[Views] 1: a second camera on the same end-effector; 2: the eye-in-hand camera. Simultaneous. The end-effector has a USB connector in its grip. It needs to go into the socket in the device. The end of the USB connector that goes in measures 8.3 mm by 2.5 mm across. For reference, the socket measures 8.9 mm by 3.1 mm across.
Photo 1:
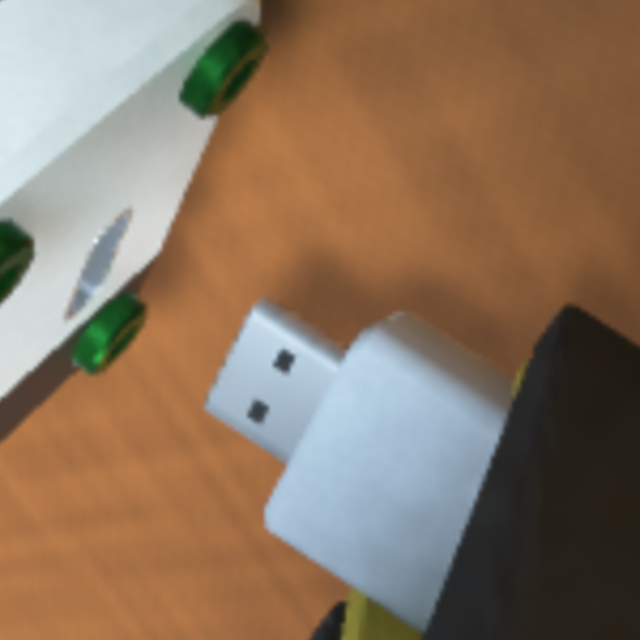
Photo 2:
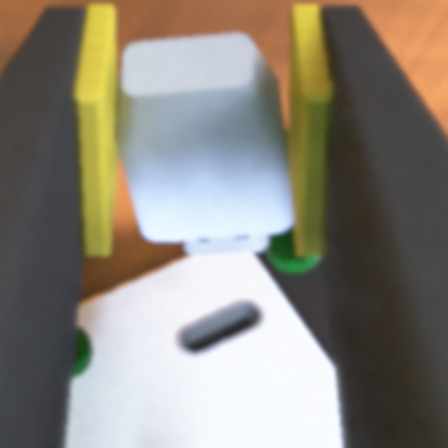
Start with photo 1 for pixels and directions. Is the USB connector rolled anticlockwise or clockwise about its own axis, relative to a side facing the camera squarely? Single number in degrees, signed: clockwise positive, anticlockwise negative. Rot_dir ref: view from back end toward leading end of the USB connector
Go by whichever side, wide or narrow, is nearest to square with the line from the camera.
-24

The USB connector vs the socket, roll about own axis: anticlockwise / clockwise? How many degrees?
29° clockwise

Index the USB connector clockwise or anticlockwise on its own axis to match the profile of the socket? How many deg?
29° anticlockwise

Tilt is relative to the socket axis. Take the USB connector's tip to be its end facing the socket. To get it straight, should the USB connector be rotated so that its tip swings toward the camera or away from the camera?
Toward the camera

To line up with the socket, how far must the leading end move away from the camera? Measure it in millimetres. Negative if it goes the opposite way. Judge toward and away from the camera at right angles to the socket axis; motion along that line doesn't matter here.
-4

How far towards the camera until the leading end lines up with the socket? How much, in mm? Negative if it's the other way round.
4
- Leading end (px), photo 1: (234, 351)
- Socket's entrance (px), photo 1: (97, 265)
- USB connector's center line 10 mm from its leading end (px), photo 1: (372, 442)
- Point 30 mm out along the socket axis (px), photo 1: (502, 587)
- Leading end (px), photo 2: (226, 244)
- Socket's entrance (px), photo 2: (220, 327)
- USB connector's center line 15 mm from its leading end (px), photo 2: (207, 155)
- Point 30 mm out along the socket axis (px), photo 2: (222, 132)
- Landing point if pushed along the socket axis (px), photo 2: (226, 296)
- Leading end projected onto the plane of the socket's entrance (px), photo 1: (119, 260)
